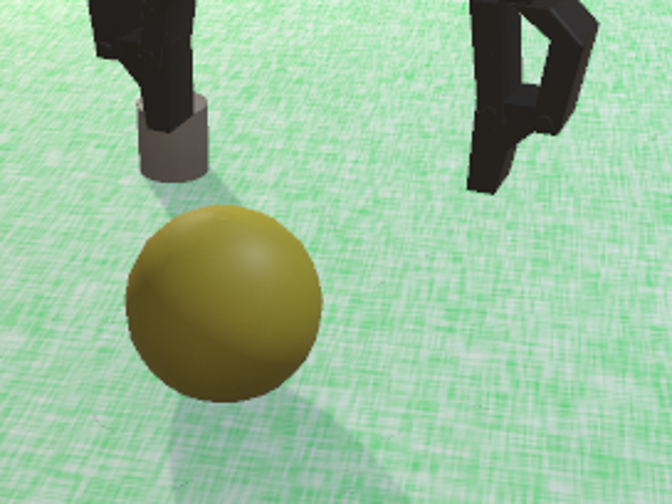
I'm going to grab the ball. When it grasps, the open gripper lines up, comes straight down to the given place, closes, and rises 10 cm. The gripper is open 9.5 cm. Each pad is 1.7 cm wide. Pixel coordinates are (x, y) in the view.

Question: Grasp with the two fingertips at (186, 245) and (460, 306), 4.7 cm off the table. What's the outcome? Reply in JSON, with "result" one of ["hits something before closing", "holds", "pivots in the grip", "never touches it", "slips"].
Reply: {"result": "hits something before closing"}
